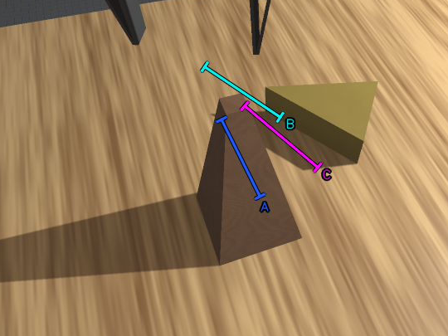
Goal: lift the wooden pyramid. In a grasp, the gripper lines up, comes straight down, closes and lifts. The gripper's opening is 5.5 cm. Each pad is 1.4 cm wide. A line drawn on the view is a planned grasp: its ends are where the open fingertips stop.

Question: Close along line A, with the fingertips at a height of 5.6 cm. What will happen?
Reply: It's held firmly, and lifts cleanly.
